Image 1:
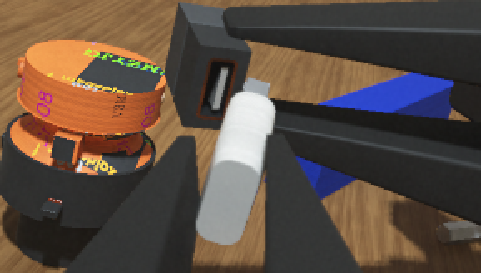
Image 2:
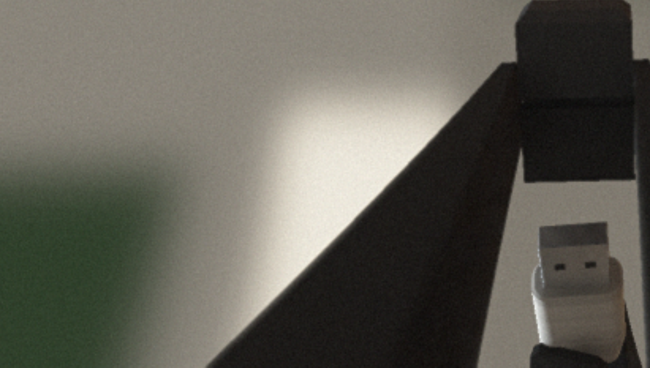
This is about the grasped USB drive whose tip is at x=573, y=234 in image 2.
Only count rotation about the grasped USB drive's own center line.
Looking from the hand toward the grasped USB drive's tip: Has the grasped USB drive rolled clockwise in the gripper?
Yes
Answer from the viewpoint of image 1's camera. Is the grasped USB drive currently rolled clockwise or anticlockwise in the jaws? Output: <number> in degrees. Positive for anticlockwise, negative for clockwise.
-18
